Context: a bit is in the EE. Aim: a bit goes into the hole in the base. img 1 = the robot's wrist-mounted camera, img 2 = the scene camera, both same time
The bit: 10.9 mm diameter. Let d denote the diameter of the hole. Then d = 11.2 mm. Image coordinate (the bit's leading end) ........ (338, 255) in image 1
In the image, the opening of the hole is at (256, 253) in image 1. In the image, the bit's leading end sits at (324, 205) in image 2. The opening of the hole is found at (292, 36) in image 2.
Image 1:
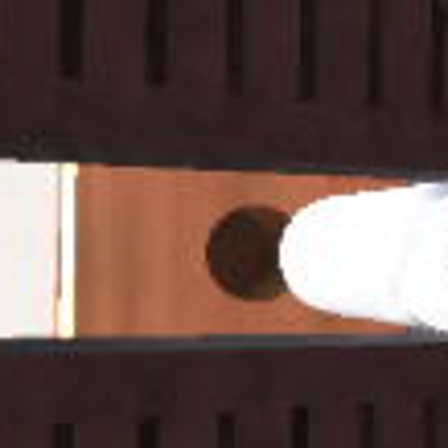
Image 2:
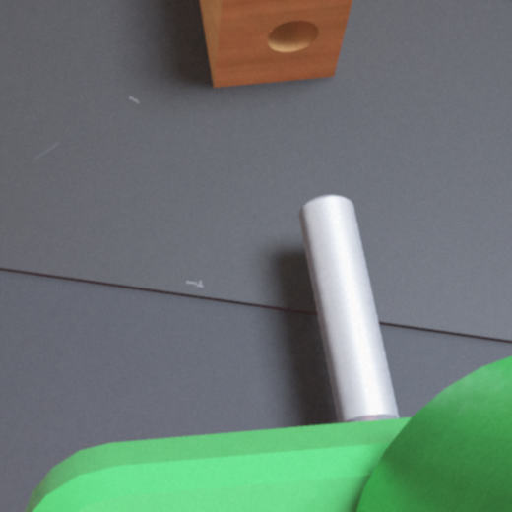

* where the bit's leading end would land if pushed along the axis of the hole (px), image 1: (272, 254)
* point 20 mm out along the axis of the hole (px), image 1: (284, 254)
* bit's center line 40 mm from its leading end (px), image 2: (362, 391)
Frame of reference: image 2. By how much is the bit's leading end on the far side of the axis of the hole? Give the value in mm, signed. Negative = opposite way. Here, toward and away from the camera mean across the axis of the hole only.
1.7
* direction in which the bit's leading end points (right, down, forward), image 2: [-0.07, -0.87, 0.48]
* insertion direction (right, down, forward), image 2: [-0.07, -0.87, 0.48]
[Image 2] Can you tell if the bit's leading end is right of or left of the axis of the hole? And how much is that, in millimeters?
left, 0.4 mm
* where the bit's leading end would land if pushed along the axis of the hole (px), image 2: (291, 41)
